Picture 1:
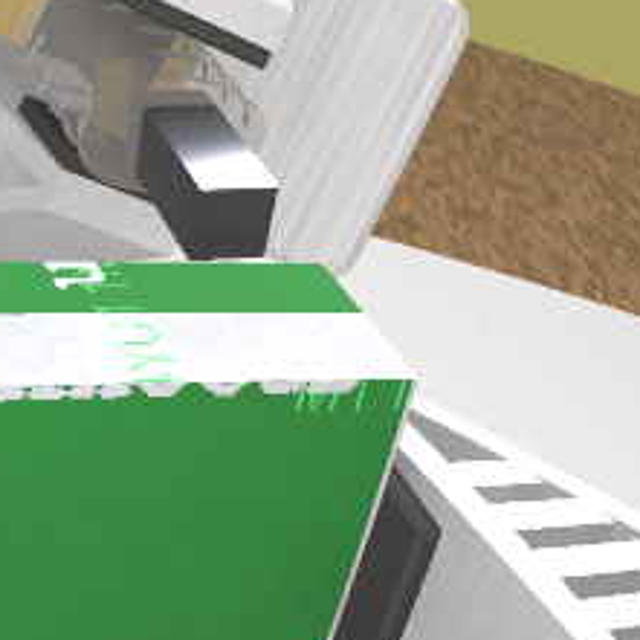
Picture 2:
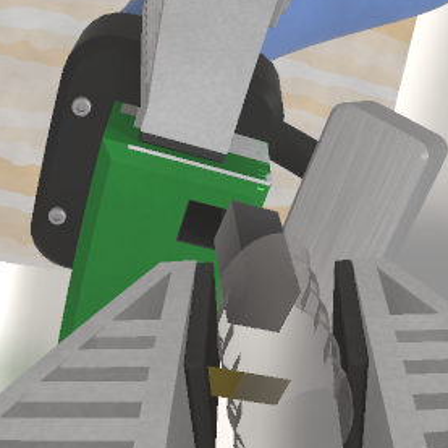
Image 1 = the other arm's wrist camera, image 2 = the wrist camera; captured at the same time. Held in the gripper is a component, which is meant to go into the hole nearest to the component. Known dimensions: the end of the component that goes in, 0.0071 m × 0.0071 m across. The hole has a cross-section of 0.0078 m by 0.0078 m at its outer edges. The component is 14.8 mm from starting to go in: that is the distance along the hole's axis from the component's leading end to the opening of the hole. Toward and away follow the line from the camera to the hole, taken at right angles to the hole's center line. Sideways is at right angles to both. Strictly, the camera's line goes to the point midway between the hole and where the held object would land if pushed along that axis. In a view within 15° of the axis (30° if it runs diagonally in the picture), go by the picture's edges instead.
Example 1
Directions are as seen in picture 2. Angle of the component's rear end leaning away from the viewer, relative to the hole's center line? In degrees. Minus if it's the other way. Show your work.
Leading end at [245, 224]
30 mm back along its center line: [280, 380]
If it were straight, that would be at [254, 369]
The difference has a component of 12.4 px away from the viewer
At about 6.62 px/mm, that's 12.4 / 6.62 = 1.9 mm
Its rear end leans asin(1.9 / 30) = 4° that way, so its leading end points toward the viewer
Answer: 4
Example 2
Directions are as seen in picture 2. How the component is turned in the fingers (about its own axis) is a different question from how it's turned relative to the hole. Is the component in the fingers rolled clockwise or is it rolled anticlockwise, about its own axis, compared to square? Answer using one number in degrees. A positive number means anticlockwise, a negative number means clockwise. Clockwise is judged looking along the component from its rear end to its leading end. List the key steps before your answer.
Across its leading end, its midline runs from [222, 218] to [268, 230]
Square in the fingers, that would run from [220, 227] to [270, 222]
So it's rolled about 24° clockwise
Answer: -24
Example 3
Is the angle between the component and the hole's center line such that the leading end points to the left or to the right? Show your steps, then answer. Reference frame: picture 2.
Leading end at [245, 224]
30 mm back along its center line: [280, 380]
If it were straight, that would be at [254, 369]
The difference has a component of 26.7 px to the right
At about 8.99 px/mm, that's 26.7 / 8.99 = 3.0 mm
Its rear end leans asin(3.0 / 30) = 6° that way, so its leading end points to the left
Answer: left
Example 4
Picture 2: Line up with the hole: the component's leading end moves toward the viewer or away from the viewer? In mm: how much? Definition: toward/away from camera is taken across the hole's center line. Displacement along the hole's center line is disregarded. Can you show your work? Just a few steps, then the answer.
Picture 2: leading end at [245, 224], hole at [206, 226]
Picture 1: leading end at [234, 225], hole at [166, 348]
Let g be the gap along the axis, d the offset away from picture 2's camera, and s the offset to the right in picture 2
s ≈ 6.0 mm
In picture 2 it looks -0.4 mm out along the axis: 0.53 g + 0.85 d - 0.04 s = -0.4
In picture 1 it looks 10.4 mm across the axis (right is positive): -0.59 d + 0.81 s = 10.4
Solving: g = 14.8 mm, d = -9.4 mm
Answer: away, 9.4 mm
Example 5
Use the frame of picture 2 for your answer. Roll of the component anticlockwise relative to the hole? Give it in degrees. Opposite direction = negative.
-4
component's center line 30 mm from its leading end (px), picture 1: [122, 67]
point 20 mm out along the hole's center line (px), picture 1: [91, 228]
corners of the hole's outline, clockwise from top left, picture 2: [189, 200], [235, 212], [221, 250], [177, 240]
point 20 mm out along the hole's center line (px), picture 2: [204, 300]
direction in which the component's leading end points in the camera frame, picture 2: [-0.26, -0.65, 0.72]
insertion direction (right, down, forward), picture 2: [-0.18, -0.60, 0.78]
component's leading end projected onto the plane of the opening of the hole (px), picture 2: [243, 175]
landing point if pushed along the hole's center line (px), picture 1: [306, 313]
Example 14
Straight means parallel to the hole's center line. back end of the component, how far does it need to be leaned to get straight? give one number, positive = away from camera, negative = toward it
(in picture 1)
+6°
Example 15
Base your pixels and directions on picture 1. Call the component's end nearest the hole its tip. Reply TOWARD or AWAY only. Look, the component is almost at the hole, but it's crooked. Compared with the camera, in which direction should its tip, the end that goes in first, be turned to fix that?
TOWARD
